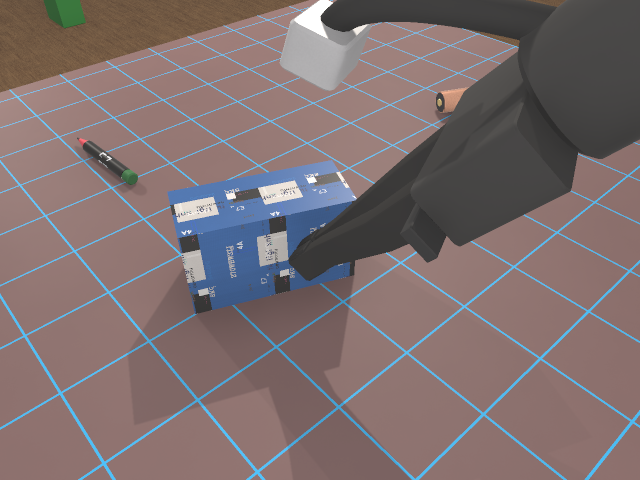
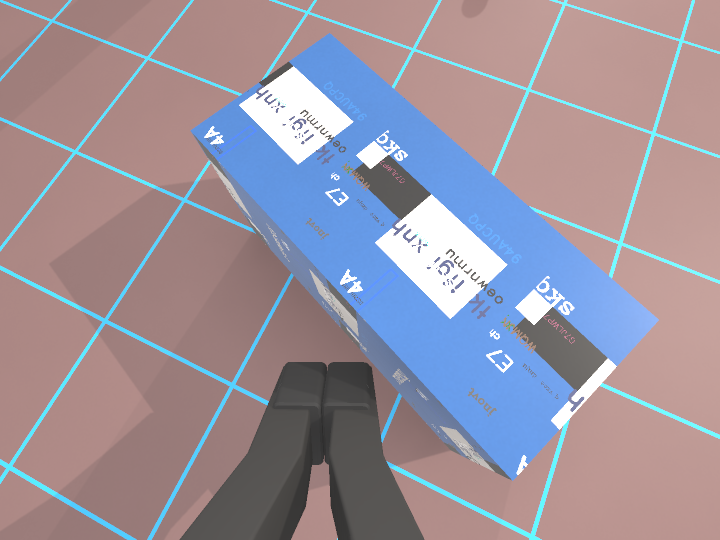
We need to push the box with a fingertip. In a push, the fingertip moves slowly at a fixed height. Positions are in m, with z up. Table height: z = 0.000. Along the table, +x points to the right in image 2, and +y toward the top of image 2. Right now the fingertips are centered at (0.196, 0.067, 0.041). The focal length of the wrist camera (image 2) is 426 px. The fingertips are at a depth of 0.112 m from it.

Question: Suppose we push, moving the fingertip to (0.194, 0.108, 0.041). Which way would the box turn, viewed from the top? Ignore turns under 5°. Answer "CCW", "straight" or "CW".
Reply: CW
